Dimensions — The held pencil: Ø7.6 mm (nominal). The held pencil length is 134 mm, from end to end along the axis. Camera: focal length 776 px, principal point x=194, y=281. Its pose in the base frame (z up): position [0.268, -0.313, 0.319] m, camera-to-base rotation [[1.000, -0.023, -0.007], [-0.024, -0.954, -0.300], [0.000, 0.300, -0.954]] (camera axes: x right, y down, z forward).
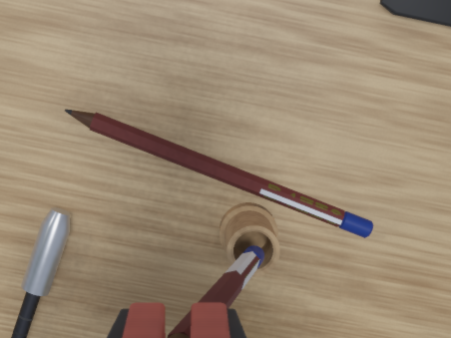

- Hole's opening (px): x=253, y=251
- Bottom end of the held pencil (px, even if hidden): x=254, y=255
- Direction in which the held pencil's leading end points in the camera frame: [0.21, -0.20, 0.96]
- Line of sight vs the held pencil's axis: 12°
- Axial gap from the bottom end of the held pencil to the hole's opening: 0.0068 m
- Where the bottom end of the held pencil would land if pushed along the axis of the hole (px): x=253, y=250
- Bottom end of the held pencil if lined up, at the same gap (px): x=254, y=256

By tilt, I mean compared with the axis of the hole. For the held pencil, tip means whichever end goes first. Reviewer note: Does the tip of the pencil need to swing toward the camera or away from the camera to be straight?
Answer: The tip needs to swing 9° toward the camera.

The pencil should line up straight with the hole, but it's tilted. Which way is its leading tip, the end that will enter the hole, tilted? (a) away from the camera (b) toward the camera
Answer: a

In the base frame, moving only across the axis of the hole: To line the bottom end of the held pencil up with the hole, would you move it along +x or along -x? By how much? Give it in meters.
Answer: 0.0000 m

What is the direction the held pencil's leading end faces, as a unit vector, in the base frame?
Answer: [0.21, -0.10, -0.97]

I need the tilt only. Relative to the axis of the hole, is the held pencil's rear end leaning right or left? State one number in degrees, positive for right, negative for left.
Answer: -10

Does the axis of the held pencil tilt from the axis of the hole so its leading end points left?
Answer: No

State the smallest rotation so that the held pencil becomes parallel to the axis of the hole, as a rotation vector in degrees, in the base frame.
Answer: [6, 12, 0]
